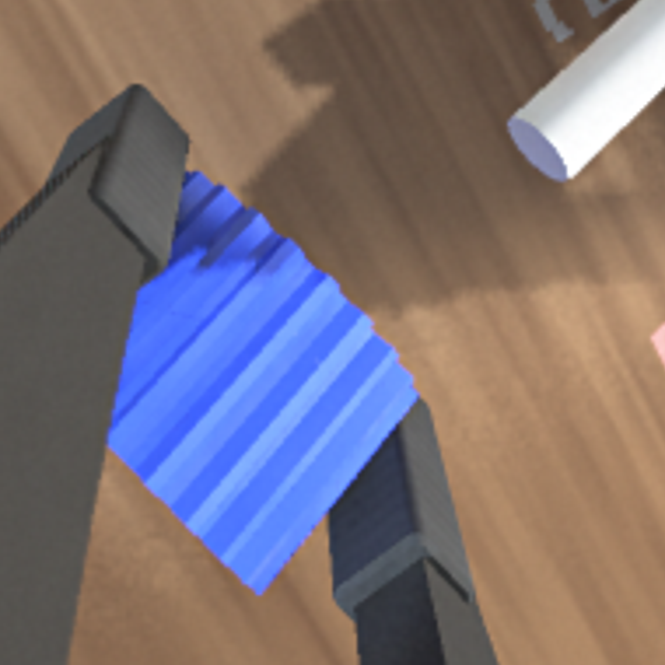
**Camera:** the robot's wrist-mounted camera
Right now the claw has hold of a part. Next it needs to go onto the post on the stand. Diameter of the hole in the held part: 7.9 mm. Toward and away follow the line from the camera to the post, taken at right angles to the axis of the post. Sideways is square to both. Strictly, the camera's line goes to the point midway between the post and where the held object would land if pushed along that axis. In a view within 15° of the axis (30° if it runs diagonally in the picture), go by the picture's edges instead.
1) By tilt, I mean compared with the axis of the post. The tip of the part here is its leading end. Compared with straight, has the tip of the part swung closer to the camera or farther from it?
farther
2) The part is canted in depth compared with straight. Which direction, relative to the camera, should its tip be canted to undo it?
Toward the camera
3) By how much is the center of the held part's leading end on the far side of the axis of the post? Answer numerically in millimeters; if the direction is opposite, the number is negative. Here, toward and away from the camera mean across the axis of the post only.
10.2
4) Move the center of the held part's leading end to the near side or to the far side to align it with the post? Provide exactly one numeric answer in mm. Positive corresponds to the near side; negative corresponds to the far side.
10.2
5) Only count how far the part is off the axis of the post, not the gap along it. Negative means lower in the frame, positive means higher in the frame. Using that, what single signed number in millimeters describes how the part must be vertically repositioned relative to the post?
-5.4 mm
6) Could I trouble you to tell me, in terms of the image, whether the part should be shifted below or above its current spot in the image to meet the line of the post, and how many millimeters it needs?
Below, 5.4 mm
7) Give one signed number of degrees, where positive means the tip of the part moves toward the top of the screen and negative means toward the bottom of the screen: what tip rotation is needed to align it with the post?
-6
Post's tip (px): (538, 149)
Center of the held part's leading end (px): (291, 284)
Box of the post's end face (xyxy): [508, 117, 569, 181]
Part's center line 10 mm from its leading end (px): (207, 378)
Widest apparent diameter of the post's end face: 83 px
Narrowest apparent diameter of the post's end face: 28 px
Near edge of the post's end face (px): (549, 140)
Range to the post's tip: 9.0 cm
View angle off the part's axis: 81°
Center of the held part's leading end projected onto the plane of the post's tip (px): (464, 128)
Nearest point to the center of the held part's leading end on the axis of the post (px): (348, 327)
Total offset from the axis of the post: 11.5 mm
